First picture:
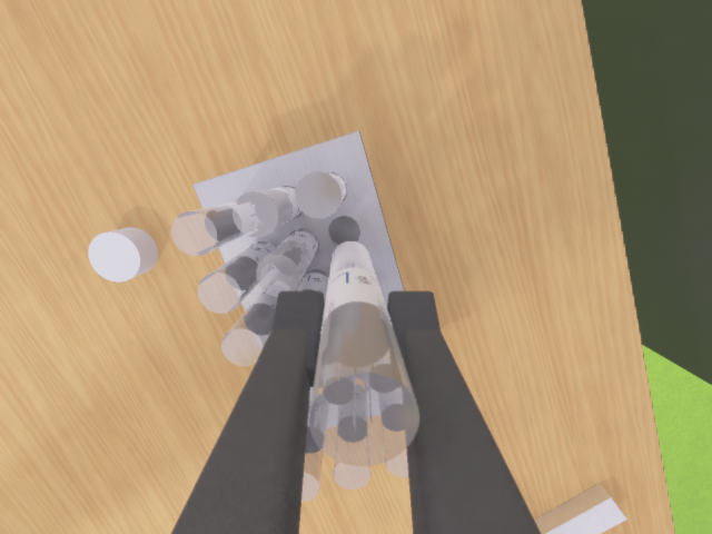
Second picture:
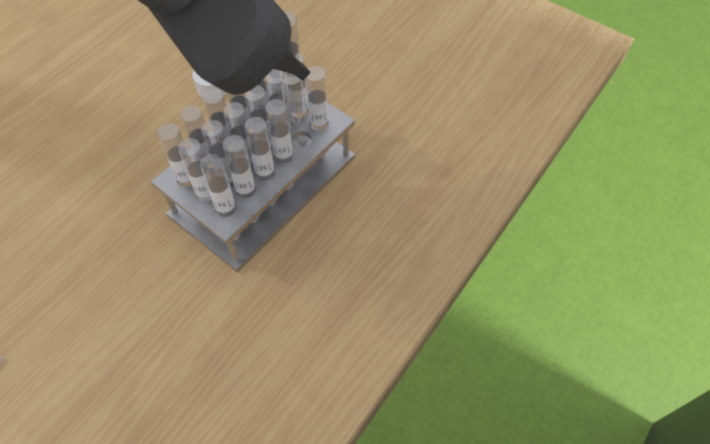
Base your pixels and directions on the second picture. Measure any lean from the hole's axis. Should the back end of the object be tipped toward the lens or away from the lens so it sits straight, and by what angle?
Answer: Away from the lens, 2°
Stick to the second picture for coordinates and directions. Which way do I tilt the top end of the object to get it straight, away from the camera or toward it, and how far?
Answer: Away from the camera, 2 degrees
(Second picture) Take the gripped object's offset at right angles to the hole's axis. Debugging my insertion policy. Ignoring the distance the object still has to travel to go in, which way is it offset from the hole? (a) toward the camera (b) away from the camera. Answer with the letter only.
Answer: a
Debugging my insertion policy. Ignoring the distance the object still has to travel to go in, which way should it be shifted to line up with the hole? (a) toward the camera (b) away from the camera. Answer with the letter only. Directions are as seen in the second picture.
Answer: b
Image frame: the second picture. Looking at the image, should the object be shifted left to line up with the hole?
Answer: No
